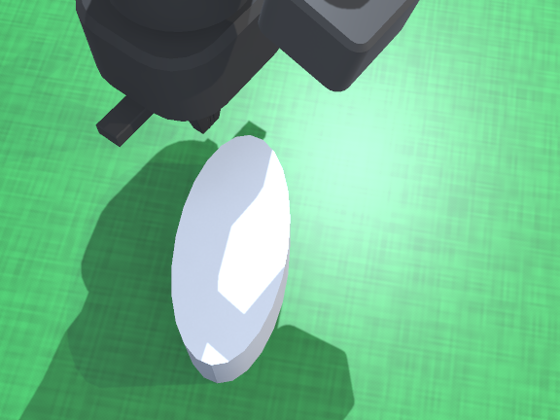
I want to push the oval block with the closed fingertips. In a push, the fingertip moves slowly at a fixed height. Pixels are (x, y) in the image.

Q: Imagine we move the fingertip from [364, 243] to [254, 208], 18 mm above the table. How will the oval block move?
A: It slides, and turns counterclockwise by about 25° (seen from above).
